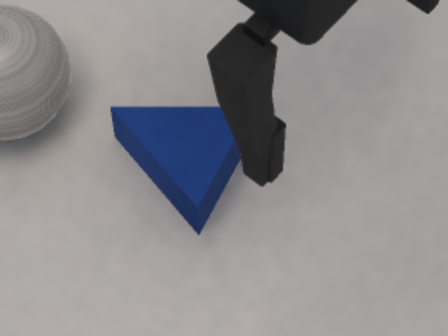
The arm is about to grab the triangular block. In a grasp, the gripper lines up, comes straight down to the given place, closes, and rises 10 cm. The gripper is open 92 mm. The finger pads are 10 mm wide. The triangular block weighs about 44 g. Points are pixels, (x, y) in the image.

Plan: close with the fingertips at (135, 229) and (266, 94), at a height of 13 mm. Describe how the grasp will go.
It's held firmly, and lifts cleanly.
